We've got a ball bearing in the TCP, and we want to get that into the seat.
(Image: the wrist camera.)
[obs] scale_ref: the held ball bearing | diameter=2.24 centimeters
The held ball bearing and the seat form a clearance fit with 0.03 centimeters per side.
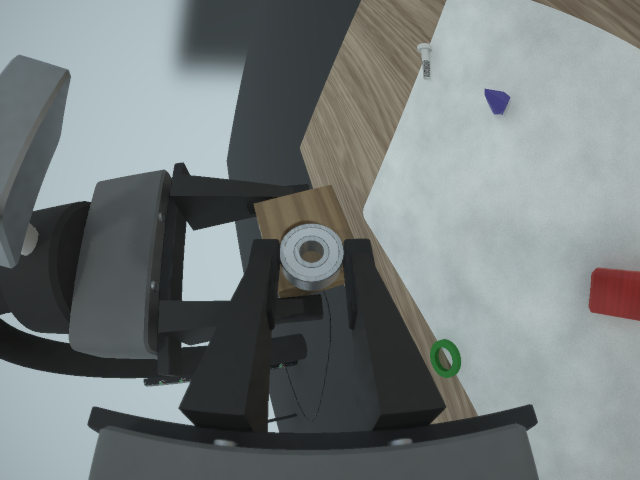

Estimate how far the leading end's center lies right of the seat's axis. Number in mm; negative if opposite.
2
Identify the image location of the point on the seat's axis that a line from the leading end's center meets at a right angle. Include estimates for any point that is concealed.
[308, 230]
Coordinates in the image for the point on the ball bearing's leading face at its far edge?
[313, 234]
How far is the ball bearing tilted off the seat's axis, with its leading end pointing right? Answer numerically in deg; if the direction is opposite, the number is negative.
2.1
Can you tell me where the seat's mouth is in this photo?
[307, 244]
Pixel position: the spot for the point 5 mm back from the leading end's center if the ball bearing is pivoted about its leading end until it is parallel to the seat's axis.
[312, 256]
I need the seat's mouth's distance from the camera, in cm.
13.5 cm
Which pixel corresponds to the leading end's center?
[311, 261]
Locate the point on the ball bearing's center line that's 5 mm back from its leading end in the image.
[311, 255]
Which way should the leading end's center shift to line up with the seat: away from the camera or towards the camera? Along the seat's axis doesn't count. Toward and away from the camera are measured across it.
Away
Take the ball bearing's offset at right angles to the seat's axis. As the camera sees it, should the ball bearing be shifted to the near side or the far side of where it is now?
the far side
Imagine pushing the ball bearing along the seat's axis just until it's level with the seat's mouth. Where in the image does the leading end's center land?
[310, 273]
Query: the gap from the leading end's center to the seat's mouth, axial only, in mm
12 mm
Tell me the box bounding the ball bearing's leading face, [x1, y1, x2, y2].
[281, 234, 342, 290]
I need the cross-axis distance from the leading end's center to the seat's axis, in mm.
13 mm
